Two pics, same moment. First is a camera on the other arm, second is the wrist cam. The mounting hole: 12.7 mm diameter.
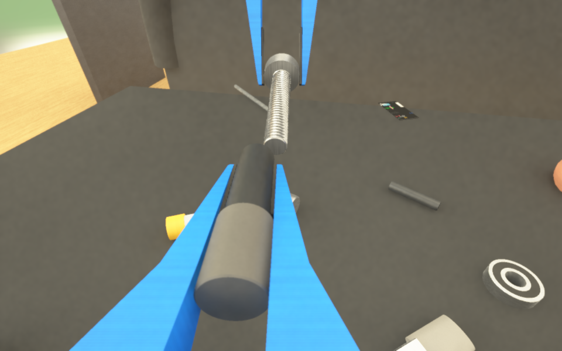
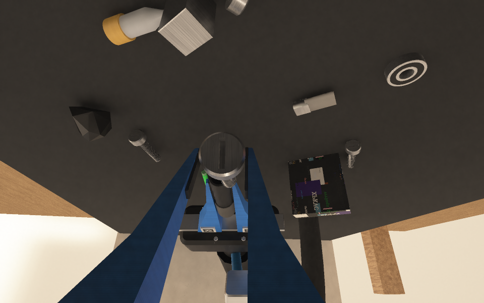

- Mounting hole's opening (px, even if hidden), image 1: [257, 158]
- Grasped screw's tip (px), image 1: [275, 146]
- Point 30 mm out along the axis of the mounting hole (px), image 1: [261, 133]
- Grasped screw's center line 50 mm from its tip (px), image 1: [280, 90]
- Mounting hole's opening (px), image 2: [218, 177]
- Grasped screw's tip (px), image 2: [229, 180]
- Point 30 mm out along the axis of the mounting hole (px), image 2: [214, 157]
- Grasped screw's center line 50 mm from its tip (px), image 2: [225, 165]
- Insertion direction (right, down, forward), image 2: [0.02, 0.54, 0.84]
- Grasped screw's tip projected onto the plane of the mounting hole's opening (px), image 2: [229, 182]
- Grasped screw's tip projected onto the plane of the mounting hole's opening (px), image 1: [275, 150]
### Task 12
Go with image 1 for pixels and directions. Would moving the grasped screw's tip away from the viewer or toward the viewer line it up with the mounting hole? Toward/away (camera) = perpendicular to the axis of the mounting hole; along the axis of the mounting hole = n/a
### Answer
Away
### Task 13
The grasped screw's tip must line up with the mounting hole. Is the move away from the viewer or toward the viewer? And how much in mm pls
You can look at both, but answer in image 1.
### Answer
Away, 6 mm
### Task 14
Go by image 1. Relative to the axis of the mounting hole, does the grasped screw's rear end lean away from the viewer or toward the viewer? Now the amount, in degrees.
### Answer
Toward, 16 deg
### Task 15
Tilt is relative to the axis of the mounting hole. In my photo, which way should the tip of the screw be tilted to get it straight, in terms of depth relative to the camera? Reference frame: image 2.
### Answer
Toward the camera
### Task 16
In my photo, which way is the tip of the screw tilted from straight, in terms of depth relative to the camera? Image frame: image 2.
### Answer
Away from the camera
